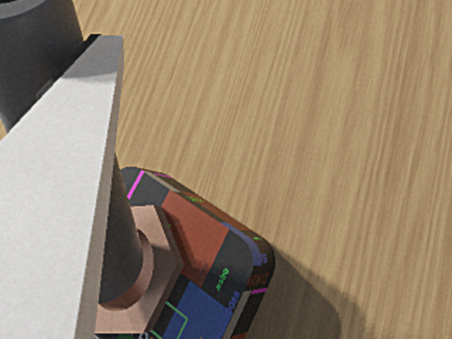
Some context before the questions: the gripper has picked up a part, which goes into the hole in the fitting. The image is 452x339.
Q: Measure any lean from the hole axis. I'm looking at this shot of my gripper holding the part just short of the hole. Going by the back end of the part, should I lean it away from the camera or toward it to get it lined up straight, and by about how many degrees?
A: Away from the camera, 19°
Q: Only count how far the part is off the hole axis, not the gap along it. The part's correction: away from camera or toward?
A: Away from the camera.
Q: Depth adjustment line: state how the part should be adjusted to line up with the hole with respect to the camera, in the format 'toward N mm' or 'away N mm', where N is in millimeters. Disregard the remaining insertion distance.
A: away 1 mm
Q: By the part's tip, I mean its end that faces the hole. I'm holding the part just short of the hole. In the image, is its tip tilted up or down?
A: Down
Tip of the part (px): [108, 265]
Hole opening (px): [120, 267]
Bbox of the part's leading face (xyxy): [71, 230, 143, 303]
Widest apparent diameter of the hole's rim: 87 px
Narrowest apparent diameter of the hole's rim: 62 px
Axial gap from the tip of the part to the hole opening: 8 mm
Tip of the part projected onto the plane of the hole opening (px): [123, 264]
